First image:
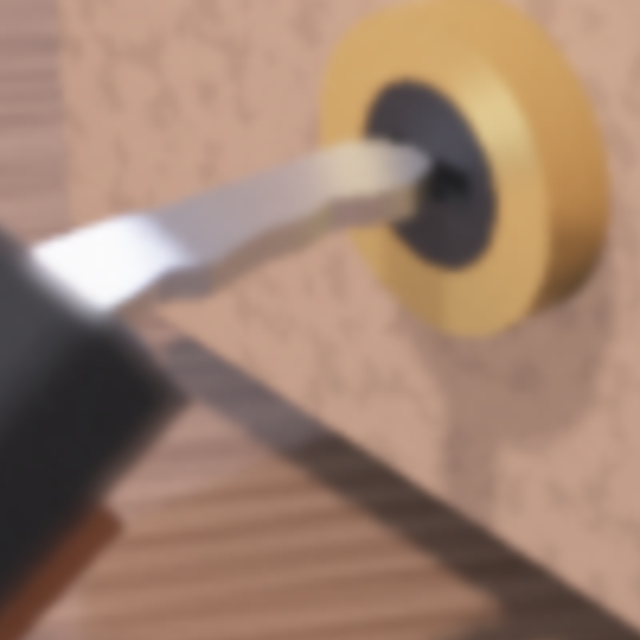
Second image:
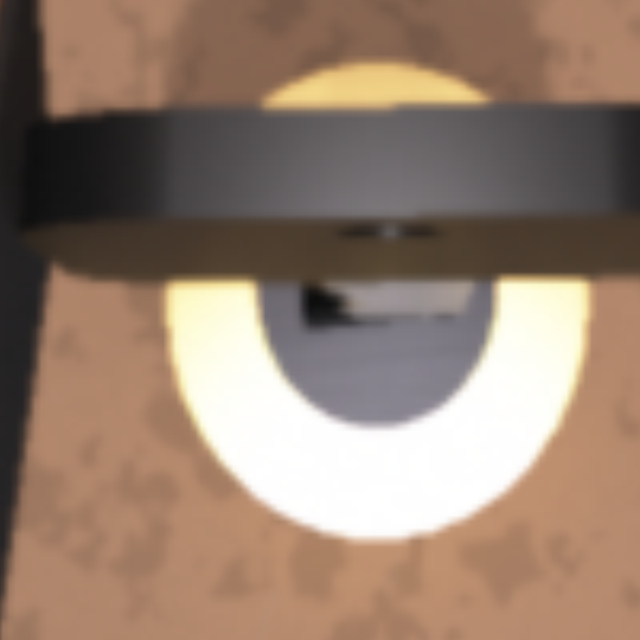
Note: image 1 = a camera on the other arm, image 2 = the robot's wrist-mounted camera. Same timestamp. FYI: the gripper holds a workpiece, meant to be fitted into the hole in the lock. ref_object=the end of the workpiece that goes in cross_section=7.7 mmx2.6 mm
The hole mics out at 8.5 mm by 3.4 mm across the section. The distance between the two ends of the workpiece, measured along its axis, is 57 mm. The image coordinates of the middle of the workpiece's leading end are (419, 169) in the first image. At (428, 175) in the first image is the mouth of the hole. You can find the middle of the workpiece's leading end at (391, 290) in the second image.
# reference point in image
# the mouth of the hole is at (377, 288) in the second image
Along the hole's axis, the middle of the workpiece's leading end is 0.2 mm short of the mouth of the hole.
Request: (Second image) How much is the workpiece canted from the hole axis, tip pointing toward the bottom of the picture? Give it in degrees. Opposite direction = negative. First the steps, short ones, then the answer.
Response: Tip at (391, 290)
50 mm back along its center line: (389, 182)
If it were straight, that would be at (389, 157)
The difference has a component of 25.2 px toward the bottom of the picture
At about 28.96 px/mm, that's 25.2 / 28.96 = 0.9 mm
Its rear end leans asin(0.9 / 50) = 1° that way, so its tip points toward the top of the picture
Answer: -1
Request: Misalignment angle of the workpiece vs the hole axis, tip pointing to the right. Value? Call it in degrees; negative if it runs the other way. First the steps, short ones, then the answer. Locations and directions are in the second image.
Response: Tip at (391, 290)
50 mm back along its center line: (389, 182)
If it were straight, that would be at (389, 157)
The difference has a component of 0.1 px to the right
At about 26.2 px/mm, that's 0.1 / 26.2 = 0.0 mm
Its rear end leans asin(0.0 / 50) = 0° that way
Answer: 0
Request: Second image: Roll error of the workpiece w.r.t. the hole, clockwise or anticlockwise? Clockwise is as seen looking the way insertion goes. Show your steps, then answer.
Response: Across its tip, its midline runs from (370, 290) to (411, 290)
Matched to the hole, that would run from (370, 292) to (411, 288)
So it's rolled about 5° clockwise
Answer: clockwise
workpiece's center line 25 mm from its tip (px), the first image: (116, 279)
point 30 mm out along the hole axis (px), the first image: (58, 317)
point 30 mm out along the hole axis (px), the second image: (373, 220)
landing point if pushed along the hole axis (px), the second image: (391, 290)
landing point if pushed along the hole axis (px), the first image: (421, 168)
